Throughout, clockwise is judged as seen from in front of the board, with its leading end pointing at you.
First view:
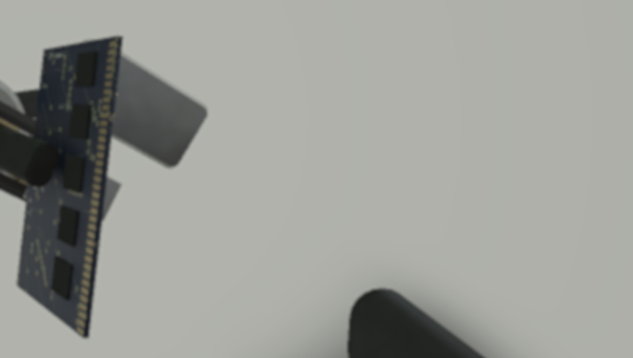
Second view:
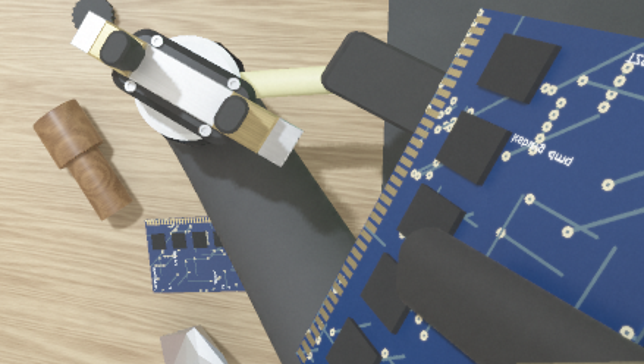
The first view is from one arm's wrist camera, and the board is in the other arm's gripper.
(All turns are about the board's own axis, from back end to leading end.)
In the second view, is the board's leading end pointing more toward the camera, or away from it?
Away
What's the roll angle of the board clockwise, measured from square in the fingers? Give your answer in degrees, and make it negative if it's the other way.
-20
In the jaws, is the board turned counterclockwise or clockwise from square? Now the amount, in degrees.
Counterclockwise, 20 deg
